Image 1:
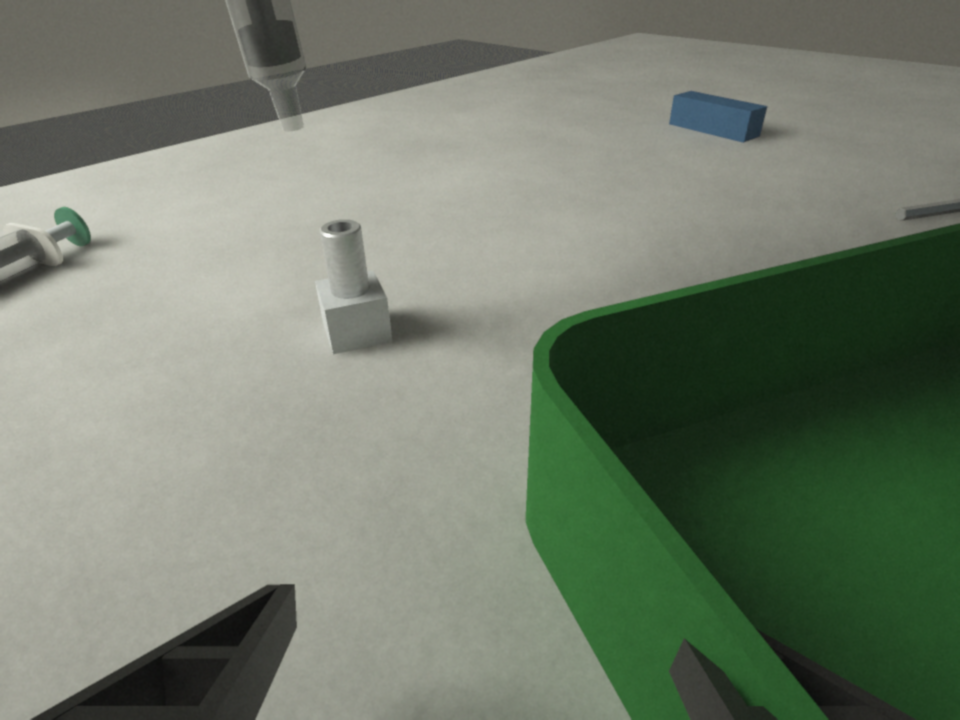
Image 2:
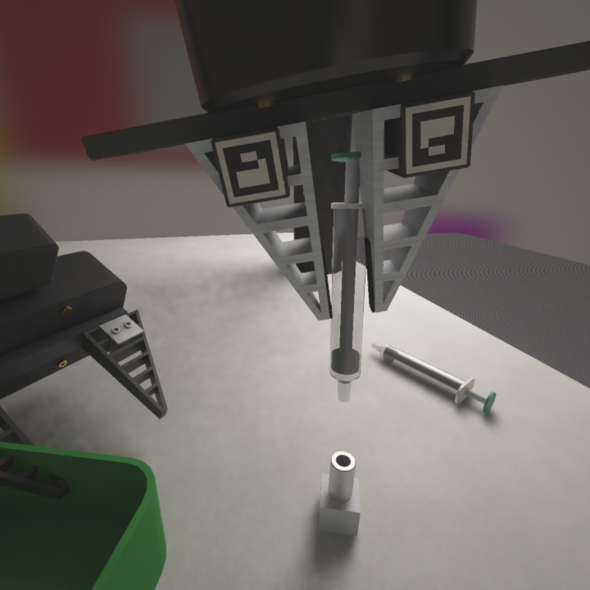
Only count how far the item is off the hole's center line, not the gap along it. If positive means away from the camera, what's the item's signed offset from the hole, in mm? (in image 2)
+7 mm

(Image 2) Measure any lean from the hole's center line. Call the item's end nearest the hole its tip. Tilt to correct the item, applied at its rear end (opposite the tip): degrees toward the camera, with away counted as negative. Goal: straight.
5°

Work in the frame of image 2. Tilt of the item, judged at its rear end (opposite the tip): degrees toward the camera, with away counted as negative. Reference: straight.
-5°

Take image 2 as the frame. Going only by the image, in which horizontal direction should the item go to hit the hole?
Rightward

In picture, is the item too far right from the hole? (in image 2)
No

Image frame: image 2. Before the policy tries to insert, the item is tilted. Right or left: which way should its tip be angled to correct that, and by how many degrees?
Left, 3 degrees
